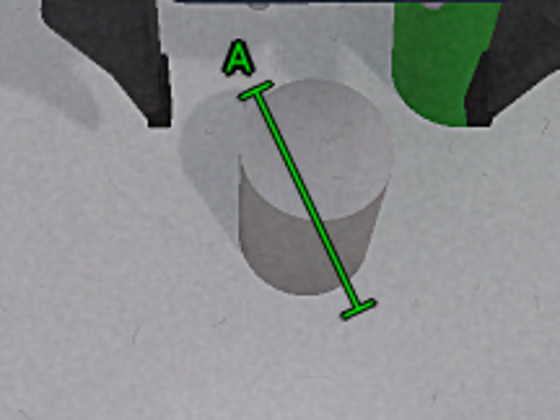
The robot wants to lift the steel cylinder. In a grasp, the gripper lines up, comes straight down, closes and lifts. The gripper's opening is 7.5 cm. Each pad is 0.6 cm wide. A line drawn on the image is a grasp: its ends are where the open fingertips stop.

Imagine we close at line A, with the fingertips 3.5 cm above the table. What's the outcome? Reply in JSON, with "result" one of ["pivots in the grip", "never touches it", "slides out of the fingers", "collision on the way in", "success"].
{"result": "success"}
